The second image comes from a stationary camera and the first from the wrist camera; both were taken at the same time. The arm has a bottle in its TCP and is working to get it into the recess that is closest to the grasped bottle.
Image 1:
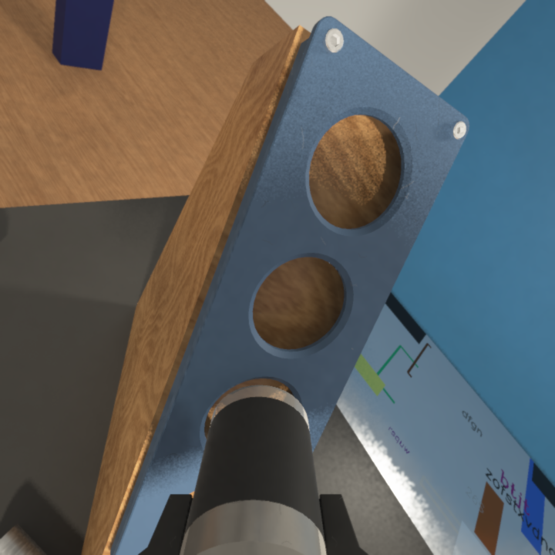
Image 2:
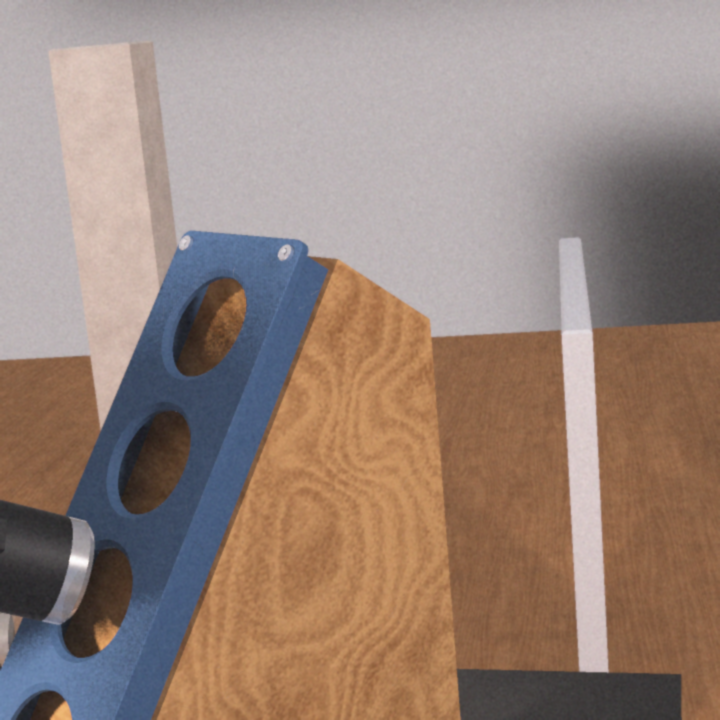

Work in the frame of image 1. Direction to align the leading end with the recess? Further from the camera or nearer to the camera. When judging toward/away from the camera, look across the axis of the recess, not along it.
Further

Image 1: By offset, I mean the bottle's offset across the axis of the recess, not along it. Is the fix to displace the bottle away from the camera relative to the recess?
Yes

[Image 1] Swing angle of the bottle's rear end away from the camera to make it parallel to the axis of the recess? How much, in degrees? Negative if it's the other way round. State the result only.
+7

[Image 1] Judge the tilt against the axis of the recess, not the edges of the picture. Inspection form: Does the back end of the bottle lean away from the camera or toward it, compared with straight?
The back end leans 7° toward the camera.

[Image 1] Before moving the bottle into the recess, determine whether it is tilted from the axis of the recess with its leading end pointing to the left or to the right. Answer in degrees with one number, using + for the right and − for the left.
+19
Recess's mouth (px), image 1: (253, 422)
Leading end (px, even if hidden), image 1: (260, 421)
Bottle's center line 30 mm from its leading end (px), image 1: (256, 505)
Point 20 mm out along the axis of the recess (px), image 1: (271, 467)
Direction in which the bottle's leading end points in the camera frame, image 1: [0.00, -0.32, 0.95]
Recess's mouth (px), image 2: (90, 600)
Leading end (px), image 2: (76, 573)
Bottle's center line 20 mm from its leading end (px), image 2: (15, 559)
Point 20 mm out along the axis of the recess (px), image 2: (39, 583)
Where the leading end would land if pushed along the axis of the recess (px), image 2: (93, 579)
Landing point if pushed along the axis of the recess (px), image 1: (254, 408)

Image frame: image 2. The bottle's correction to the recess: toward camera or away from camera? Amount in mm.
Toward camera, 2 mm.

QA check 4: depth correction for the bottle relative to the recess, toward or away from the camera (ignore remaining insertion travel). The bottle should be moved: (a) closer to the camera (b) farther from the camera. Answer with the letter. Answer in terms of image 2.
a
